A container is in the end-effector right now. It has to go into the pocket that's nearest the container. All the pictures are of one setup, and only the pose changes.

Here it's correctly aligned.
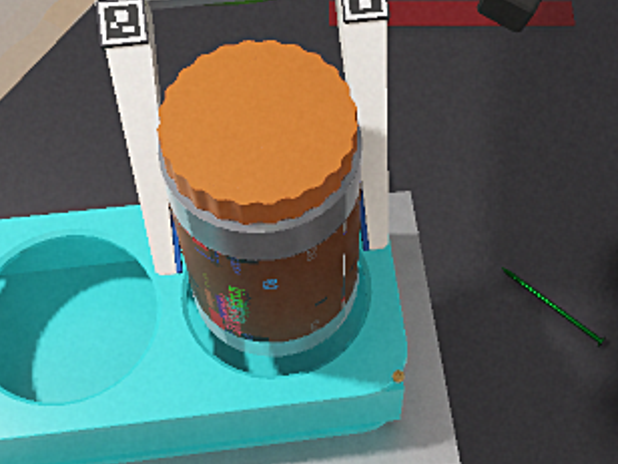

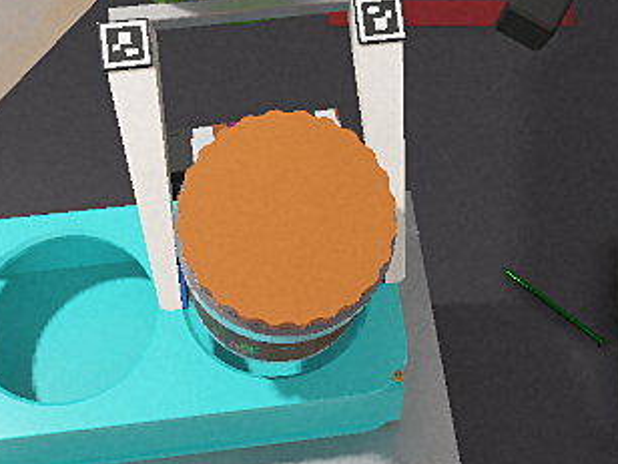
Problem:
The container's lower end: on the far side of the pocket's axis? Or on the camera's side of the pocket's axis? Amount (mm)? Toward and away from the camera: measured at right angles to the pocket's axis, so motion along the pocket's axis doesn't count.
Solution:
7 mm to the camera's side
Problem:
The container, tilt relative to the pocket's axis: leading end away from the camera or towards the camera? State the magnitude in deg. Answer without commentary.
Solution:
18 degrees away
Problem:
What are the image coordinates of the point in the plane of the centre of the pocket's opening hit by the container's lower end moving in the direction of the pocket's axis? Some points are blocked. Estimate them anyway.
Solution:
(279, 305)
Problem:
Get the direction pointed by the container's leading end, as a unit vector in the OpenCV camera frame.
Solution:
[-0.10, 0.24, 0.96]

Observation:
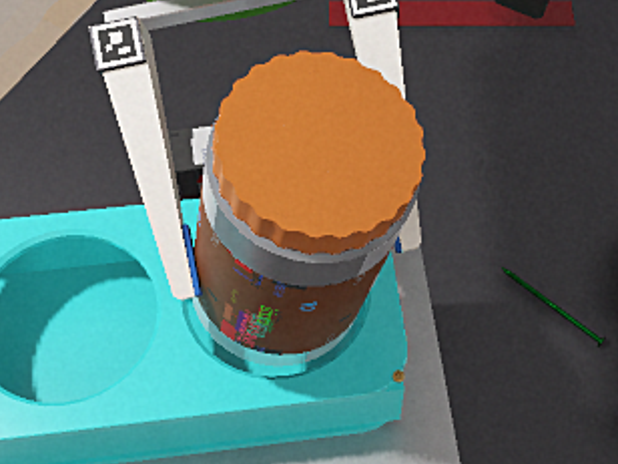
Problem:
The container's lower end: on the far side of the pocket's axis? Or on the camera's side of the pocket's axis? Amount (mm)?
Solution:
9 mm to the camera's side
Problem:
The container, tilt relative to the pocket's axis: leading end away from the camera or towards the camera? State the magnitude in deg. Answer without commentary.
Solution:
5 degrees away
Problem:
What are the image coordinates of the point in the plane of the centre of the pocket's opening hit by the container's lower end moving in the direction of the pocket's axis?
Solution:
(279, 310)
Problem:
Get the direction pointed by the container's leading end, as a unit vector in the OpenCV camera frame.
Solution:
[-0.19, 0.45, 0.87]

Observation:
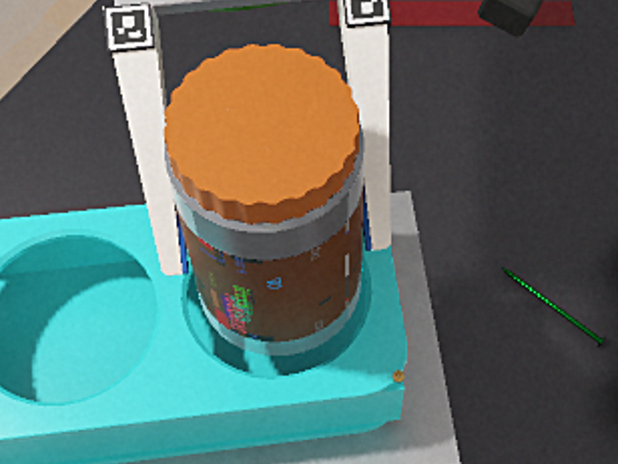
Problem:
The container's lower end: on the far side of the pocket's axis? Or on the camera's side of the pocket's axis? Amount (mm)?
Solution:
2 mm to the far side
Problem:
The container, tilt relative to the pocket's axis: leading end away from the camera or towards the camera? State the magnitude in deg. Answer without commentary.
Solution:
0 degrees
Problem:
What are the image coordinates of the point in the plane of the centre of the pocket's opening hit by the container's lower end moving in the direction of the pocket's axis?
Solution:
(280, 283)
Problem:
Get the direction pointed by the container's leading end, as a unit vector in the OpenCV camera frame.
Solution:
[-0.01, 0.53, 0.85]

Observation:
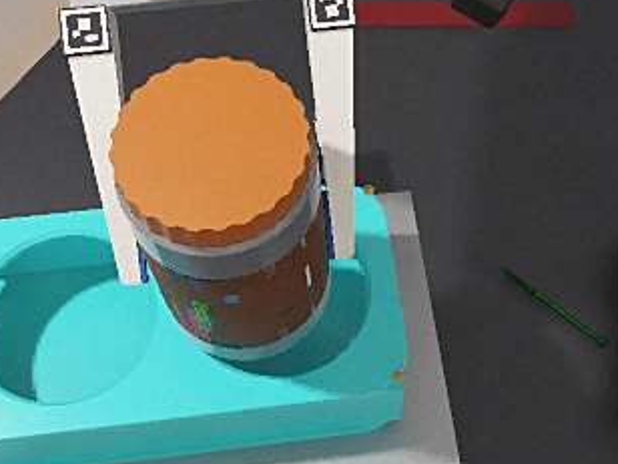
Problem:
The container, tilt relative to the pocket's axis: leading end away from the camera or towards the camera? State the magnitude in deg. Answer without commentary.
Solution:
3 degrees away
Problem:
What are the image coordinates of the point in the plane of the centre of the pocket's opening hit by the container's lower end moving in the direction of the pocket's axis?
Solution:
(249, 289)
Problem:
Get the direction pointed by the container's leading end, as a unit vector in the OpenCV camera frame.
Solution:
[0.01, 0.47, 0.88]

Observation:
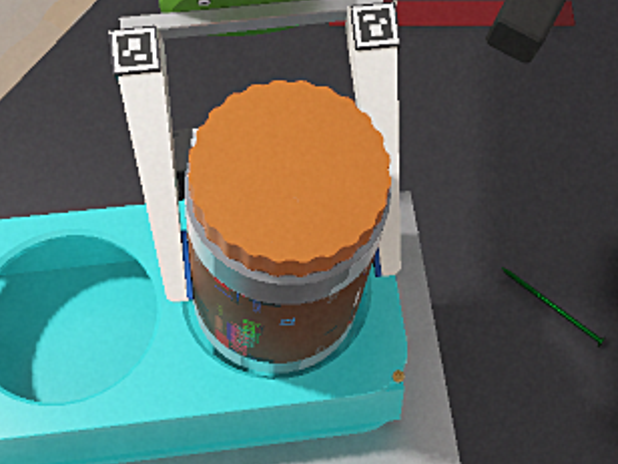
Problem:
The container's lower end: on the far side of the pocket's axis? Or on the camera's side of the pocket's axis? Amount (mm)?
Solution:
5 mm to the camera's side
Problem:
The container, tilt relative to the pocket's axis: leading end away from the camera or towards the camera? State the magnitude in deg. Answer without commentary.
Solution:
6 degrees away
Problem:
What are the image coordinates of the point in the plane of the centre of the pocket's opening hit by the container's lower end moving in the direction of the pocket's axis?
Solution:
(276, 299)
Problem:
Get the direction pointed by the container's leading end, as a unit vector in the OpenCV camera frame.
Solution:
[-0.11, 0.43, 0.89]

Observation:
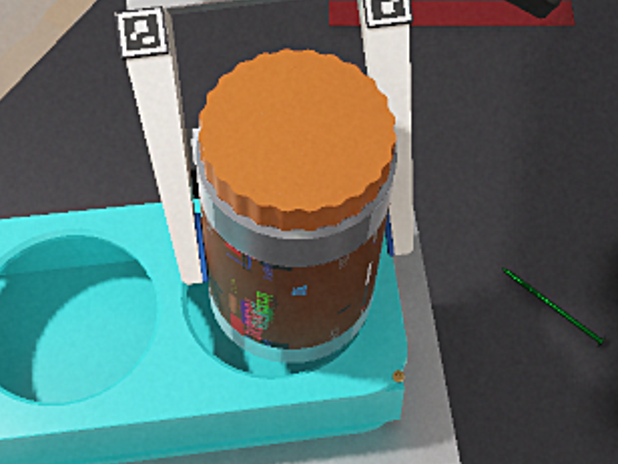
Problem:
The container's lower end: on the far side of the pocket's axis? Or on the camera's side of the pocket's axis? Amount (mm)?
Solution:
2 mm to the camera's side
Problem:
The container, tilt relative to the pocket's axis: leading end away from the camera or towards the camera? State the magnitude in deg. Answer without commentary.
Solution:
0 degrees
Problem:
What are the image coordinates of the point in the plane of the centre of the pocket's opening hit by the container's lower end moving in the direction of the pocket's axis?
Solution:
(291, 291)
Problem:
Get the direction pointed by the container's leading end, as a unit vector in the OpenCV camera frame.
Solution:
[-0.08, 0.53, 0.84]

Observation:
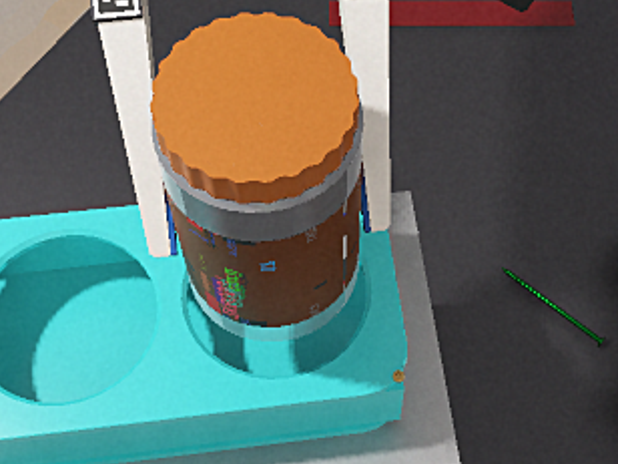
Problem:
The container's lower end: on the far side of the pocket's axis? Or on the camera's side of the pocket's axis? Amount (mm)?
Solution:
0 mm
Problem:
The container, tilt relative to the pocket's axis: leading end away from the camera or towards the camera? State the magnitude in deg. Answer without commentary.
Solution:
1 degree away
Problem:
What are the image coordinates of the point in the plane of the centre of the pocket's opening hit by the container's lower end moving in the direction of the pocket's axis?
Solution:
(276, 289)
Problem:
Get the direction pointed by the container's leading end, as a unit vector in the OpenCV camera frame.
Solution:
[-0.02, 0.51, 0.86]
